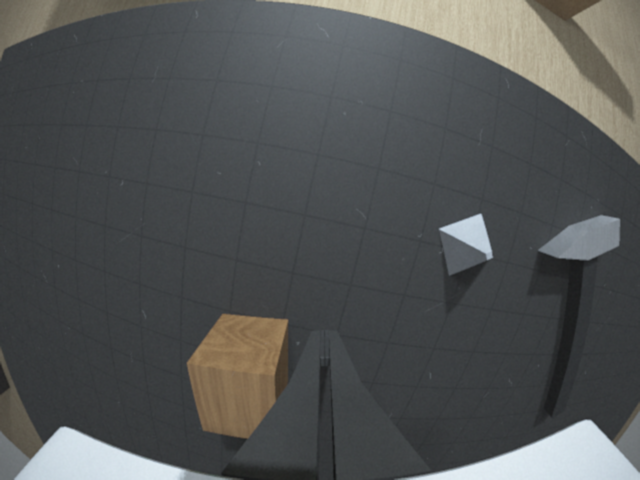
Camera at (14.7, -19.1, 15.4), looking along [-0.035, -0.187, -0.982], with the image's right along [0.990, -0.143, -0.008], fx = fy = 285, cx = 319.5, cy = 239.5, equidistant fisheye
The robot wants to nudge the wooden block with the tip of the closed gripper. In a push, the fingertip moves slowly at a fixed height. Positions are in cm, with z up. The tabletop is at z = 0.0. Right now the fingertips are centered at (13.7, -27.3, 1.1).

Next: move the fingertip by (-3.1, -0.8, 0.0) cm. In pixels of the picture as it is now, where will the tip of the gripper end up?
(274, 351)

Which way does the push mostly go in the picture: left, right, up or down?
left

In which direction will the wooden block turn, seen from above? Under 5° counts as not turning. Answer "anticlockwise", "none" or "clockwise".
none
